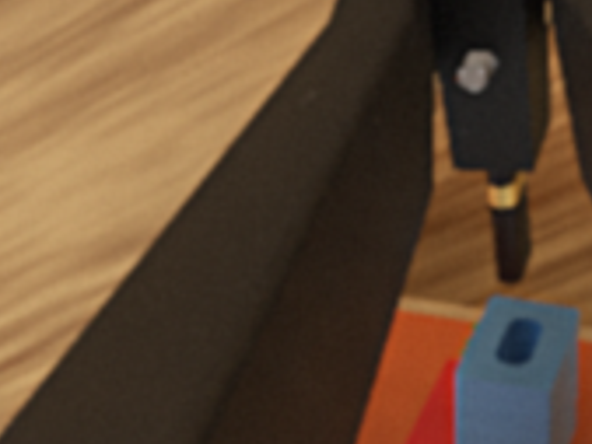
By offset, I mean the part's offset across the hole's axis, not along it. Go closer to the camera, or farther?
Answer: Farther.

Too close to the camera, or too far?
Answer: Too close.

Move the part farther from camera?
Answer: Yes

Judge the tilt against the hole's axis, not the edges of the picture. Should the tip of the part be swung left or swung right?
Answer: It should be swung left.

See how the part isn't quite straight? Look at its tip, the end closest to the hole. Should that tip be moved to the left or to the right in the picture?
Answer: Left
